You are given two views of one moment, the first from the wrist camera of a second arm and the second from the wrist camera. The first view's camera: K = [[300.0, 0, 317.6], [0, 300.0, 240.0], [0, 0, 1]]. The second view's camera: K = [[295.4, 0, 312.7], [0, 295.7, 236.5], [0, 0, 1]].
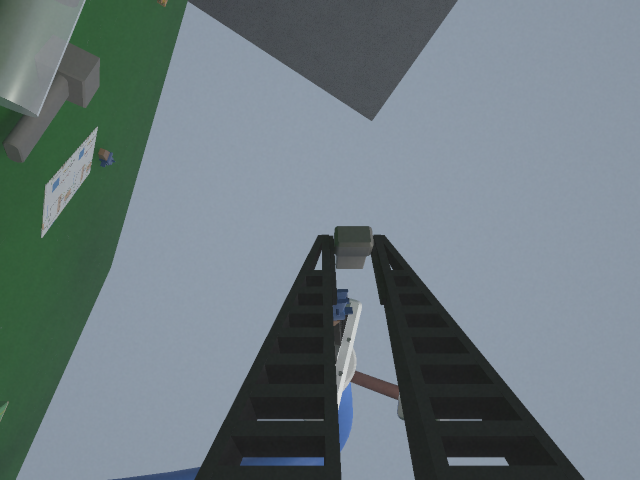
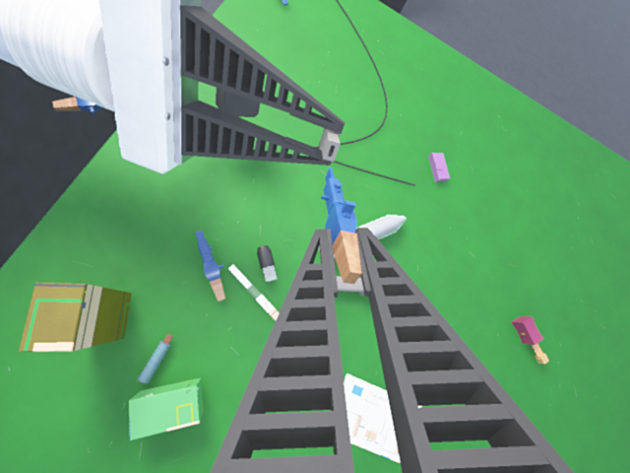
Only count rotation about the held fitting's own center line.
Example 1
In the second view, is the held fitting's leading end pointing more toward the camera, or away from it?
Away

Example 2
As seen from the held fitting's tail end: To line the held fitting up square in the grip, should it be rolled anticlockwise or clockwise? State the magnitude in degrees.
Anticlockwise, 20.4 degrees
